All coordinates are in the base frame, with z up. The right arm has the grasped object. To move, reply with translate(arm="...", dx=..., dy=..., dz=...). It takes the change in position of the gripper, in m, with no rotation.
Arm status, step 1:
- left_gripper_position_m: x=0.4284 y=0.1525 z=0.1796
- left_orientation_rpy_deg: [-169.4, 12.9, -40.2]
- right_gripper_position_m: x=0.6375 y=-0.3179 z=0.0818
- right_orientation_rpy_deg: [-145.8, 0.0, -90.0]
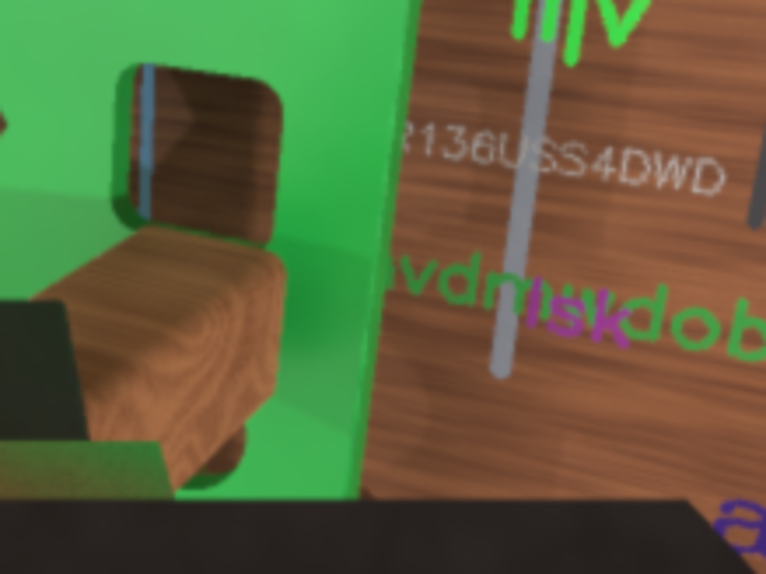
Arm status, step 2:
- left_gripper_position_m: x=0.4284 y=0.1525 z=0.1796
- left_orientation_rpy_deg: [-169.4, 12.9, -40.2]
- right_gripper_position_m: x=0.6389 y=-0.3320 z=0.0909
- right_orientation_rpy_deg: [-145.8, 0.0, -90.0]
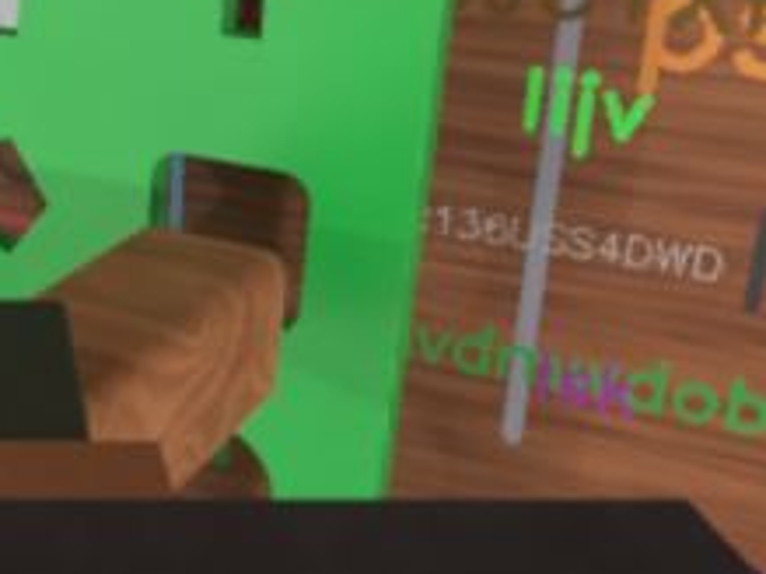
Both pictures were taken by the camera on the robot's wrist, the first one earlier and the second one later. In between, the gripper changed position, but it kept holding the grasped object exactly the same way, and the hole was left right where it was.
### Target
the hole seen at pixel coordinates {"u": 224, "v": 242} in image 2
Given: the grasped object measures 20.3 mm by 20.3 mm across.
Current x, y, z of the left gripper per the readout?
x=0.4284 y=0.1525 z=0.1796

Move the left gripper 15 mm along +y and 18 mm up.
translate(arm="left", dx=0.0000, dy=0.0150, dz=0.0180)

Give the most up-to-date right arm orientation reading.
[-145.8, 0.0, -90.0]
